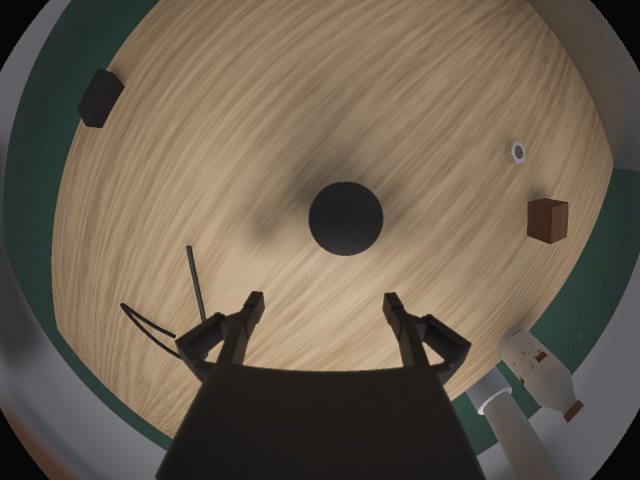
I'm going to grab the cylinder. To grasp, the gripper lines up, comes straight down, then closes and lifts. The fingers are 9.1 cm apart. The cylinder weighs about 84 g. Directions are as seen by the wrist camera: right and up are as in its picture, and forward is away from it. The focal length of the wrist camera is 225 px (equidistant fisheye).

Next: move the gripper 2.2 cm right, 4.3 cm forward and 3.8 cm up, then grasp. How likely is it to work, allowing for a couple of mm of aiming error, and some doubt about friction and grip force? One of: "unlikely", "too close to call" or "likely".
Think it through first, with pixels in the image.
Open fingertips: (297, 248) and (393, 249)
Their height above the table: 1.2 cm
Way in: clear.
The fingers overlap it by 1.9 cm from their tips.
They only catch its edge, so the first finger pushes it aside.
Answer: unlikely
